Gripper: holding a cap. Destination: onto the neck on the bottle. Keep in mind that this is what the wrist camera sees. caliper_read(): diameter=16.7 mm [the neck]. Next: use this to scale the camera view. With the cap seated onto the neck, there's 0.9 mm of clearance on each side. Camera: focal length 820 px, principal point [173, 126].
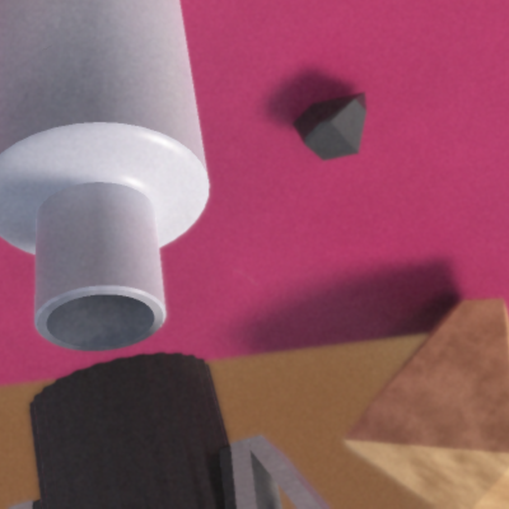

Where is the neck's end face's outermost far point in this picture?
[102, 352]
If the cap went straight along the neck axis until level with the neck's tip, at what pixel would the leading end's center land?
[117, 333]
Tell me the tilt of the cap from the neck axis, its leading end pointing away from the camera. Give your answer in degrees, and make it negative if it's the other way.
-5.5
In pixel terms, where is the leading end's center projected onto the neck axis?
[103, 380]
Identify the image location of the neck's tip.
[100, 322]
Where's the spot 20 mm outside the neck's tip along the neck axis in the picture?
[108, 484]
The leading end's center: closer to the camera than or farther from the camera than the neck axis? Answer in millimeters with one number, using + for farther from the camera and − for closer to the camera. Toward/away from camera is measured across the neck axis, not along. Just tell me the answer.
3.3
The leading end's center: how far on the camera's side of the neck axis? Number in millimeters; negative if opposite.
-3.3
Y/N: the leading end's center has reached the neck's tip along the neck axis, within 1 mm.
No
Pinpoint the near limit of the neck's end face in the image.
[98, 288]
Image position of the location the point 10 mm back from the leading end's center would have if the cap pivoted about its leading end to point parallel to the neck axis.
[125, 473]
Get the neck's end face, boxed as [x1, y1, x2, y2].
[34, 287, 165, 352]
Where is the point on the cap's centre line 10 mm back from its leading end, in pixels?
[137, 473]
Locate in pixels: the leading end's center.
[121, 390]
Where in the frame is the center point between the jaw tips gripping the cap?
[142, 480]
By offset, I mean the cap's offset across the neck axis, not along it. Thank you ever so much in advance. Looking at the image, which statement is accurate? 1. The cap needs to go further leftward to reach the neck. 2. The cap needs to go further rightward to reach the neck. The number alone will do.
1
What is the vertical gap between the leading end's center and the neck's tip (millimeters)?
7.8 mm
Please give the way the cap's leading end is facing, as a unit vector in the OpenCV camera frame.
[-0.22, -0.79, 0.57]
